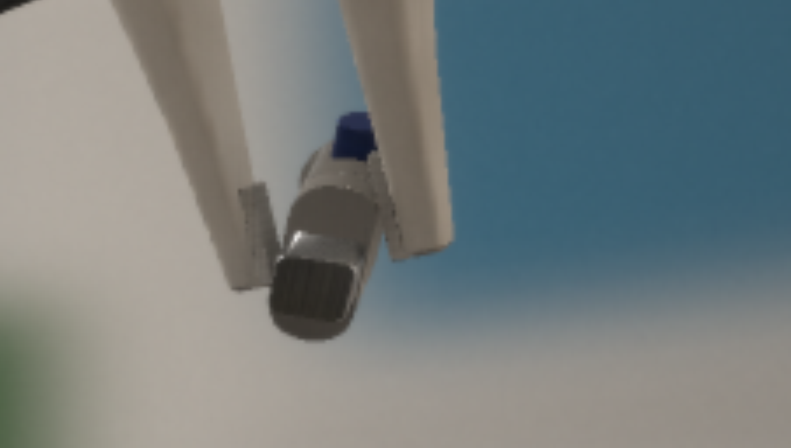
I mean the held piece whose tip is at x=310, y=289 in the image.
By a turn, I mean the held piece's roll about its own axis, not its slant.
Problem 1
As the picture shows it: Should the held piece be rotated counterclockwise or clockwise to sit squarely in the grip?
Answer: counterclockwise
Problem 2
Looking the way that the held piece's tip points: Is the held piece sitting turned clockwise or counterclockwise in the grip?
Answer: counterclockwise
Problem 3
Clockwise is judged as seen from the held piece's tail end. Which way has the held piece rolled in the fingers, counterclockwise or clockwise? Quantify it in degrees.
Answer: counterclockwise, 26 degrees
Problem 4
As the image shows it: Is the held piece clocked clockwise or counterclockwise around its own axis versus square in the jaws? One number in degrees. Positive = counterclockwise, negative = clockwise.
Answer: -26
